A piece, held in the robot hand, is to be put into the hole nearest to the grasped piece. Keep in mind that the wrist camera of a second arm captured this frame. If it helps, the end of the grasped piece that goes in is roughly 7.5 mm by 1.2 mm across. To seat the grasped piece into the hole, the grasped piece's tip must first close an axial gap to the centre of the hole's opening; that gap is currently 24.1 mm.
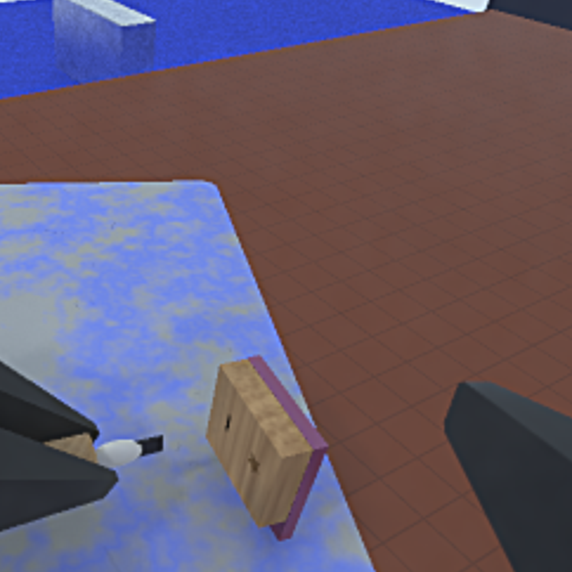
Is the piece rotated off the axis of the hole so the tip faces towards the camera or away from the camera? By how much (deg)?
0°
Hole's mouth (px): x=228, y=423
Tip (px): x=162, y=443
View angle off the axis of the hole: 67°
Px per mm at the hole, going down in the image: 3.0
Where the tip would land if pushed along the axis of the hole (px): x=228, y=427
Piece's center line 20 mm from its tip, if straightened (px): x=105, y=456
